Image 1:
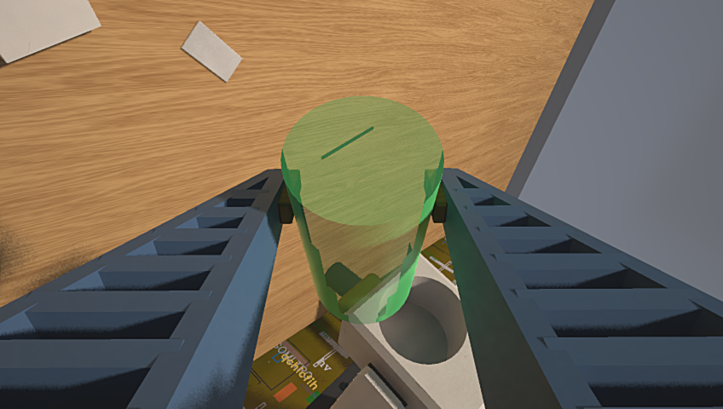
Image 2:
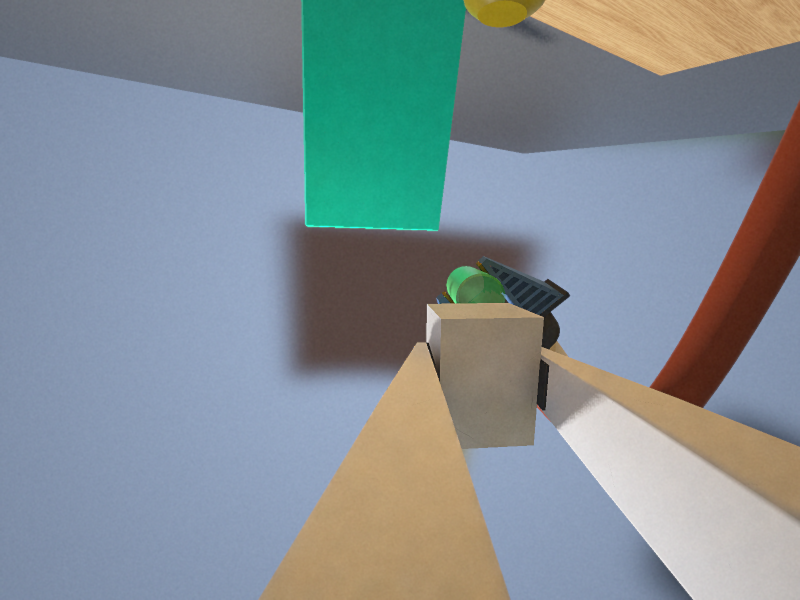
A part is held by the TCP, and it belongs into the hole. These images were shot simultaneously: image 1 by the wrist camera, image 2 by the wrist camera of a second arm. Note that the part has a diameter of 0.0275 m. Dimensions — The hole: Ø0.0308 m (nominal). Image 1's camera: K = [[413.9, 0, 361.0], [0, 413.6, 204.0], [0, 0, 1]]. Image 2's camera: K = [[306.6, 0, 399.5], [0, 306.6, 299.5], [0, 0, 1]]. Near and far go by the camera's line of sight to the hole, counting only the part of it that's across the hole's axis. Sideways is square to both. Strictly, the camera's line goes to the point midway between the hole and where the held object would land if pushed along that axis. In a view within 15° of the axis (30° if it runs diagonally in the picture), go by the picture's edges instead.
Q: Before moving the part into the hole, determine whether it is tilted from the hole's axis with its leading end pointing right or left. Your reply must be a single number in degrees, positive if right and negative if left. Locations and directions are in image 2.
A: -8
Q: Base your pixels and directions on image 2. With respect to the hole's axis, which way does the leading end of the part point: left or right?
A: Left
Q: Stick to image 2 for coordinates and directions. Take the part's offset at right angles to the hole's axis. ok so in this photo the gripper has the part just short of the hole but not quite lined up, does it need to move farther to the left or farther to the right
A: farther to the left
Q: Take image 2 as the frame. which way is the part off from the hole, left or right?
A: right
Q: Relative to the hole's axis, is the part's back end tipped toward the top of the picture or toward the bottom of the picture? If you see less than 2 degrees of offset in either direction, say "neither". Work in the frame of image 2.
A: neither
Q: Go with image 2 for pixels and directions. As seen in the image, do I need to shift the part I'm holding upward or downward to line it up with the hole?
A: downward
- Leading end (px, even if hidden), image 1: (362, 276)
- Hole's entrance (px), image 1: (423, 317)
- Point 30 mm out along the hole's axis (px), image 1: (446, 278)
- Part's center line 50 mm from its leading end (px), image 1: (362, 174)
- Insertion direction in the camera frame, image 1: [-0.10, 0.58, 0.81]
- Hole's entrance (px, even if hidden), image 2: (465, 341)
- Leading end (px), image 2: (480, 298)
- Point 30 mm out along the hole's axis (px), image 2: (450, 326)
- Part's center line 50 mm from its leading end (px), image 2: (466, 285)
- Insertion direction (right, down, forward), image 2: [0.08, 0.16, -0.98]
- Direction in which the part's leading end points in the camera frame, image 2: [-0.05, 0.18, -0.98]
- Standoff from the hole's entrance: 0.0266 m
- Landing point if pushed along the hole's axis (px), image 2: (499, 307)
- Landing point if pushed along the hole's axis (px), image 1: (354, 311)
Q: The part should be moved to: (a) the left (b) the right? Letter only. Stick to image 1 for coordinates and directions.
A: b
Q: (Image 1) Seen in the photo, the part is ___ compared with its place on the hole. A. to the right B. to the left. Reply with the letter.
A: B
